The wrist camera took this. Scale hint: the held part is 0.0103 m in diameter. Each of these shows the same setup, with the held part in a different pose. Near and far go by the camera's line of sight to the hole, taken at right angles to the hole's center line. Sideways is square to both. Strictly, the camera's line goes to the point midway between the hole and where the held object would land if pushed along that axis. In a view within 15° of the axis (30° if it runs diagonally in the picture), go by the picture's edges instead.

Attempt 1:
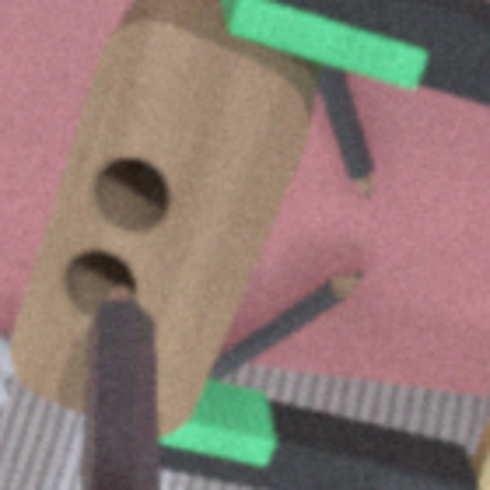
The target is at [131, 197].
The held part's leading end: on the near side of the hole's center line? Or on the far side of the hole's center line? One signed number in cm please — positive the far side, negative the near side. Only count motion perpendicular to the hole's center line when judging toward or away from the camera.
+0.87
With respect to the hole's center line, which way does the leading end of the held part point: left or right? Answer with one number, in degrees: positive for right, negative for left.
-10
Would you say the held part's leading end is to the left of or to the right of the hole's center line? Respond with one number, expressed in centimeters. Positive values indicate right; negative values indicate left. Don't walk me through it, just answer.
+0.40
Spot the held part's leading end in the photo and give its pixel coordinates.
[121, 285]
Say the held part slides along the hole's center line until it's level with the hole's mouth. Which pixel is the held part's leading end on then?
[133, 256]

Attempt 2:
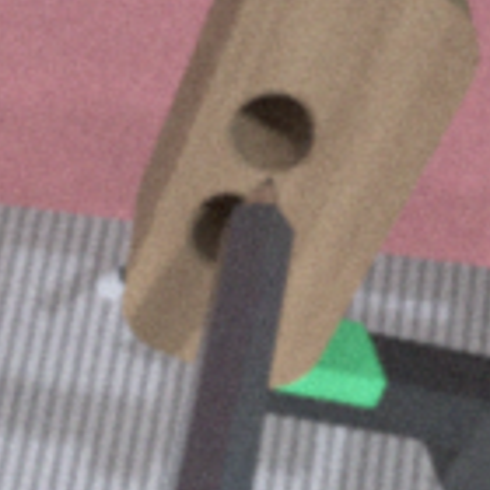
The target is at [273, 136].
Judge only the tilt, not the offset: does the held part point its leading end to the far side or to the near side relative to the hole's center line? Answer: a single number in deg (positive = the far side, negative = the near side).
-5
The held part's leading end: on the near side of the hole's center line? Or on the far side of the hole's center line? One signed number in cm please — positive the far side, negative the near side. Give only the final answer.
+0.60
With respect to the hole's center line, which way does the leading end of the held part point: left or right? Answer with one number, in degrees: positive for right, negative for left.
+6
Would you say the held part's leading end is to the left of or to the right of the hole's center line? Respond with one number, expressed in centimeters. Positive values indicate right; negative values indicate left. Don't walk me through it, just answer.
-0.07
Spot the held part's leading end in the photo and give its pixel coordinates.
[269, 180]
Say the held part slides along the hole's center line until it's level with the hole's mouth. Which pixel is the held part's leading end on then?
[269, 176]

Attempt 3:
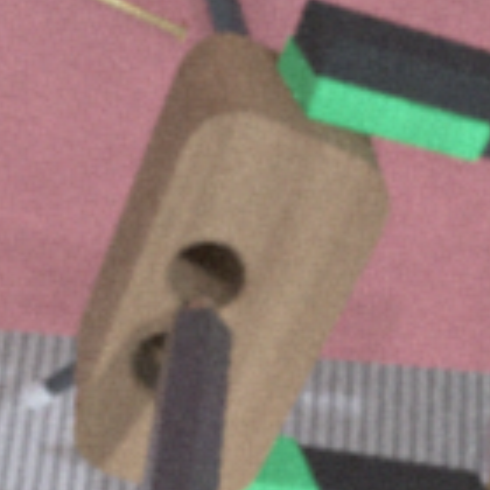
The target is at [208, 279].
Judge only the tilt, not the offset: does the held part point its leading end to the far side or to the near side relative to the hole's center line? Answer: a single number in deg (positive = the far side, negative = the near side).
+1
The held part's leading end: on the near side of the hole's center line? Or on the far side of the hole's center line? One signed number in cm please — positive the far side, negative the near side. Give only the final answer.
+0.13
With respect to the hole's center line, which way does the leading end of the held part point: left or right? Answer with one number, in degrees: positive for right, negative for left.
+6
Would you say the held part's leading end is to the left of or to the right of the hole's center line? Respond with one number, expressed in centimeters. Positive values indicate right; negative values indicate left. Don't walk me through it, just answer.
-0.08
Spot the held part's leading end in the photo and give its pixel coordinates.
[204, 295]
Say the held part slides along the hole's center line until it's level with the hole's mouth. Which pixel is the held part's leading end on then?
[203, 287]

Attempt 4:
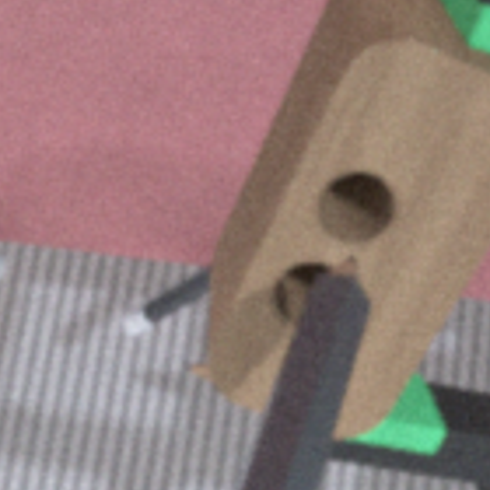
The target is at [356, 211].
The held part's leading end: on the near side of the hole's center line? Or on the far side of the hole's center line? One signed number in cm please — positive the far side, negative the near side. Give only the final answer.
+0.23
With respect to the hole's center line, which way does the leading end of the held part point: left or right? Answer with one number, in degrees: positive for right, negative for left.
+12
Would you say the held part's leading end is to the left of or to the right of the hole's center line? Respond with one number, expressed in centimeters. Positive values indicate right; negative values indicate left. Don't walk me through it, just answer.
-0.15
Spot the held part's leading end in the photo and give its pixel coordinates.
[351, 258]
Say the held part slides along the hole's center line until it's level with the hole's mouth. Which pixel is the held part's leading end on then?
[348, 226]

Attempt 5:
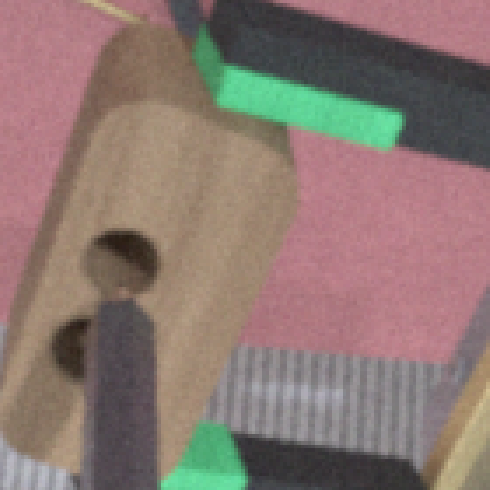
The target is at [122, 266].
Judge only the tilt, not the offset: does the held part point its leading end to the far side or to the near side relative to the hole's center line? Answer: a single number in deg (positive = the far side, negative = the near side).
0
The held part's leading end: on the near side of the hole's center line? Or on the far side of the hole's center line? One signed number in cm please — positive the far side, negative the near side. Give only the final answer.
0.00
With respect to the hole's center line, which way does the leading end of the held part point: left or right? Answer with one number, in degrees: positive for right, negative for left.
0
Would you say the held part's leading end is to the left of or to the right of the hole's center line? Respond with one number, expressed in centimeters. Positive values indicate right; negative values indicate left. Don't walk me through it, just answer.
-0.01
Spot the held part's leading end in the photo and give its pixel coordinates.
[121, 285]
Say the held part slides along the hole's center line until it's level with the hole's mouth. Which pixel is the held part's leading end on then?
[122, 266]

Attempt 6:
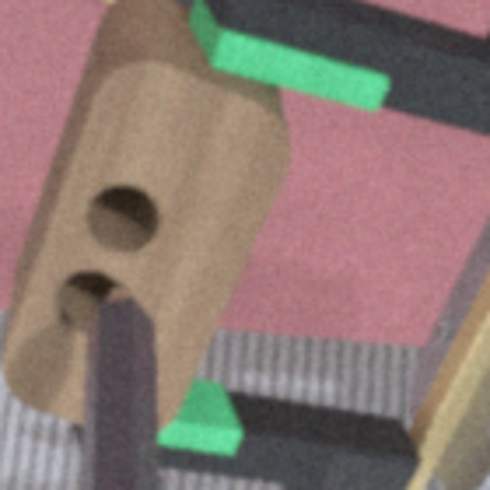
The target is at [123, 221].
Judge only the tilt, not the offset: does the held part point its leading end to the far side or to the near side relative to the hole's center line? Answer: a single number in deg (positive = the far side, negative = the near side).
0
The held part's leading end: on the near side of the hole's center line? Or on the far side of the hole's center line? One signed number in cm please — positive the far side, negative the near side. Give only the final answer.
+0.01
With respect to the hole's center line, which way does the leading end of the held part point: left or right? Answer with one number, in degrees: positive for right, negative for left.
0
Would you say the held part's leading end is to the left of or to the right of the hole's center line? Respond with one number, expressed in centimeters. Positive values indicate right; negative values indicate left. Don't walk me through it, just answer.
-0.02
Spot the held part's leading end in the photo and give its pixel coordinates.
[121, 285]
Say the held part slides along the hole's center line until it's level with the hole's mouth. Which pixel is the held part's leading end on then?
[122, 221]

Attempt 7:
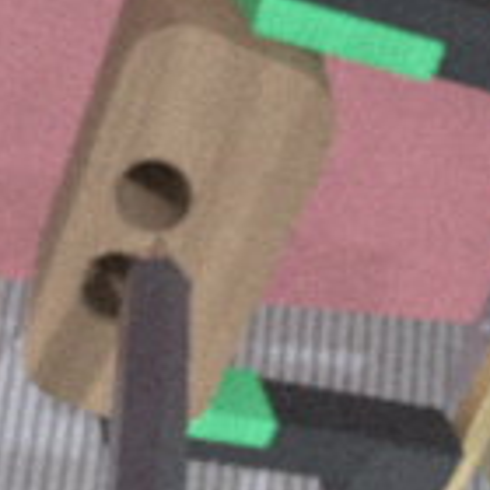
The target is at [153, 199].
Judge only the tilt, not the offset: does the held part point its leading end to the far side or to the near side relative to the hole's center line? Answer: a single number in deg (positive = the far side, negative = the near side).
-2
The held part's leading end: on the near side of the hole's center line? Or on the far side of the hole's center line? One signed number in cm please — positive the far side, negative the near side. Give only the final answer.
+0.23
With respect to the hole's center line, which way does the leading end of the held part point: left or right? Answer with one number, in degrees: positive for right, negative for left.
+2
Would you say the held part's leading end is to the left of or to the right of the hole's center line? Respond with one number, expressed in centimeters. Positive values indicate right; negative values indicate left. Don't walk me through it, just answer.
+0.08
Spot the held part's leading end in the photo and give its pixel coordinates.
[159, 240]
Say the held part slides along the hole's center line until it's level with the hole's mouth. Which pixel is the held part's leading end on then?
[159, 213]

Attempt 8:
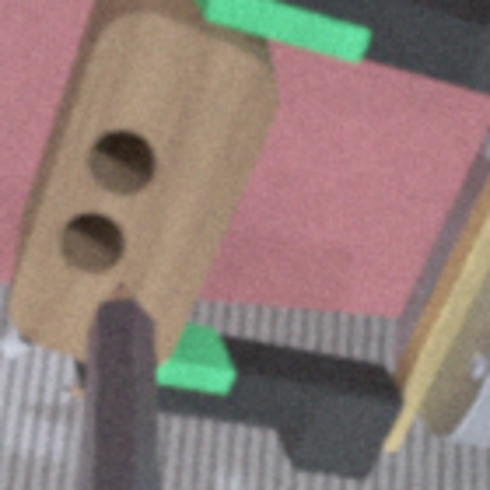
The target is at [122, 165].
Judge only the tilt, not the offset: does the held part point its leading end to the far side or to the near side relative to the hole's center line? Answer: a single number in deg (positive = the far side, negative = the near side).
0
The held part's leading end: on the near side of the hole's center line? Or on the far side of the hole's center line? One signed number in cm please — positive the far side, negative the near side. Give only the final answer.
0.00
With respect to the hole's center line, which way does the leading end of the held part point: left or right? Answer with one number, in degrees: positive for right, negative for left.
0
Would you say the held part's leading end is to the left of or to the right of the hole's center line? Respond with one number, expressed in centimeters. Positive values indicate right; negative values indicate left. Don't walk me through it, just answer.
0.00
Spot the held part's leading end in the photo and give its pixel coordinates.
[121, 285]
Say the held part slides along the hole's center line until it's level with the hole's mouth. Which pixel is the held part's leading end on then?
[122, 165]
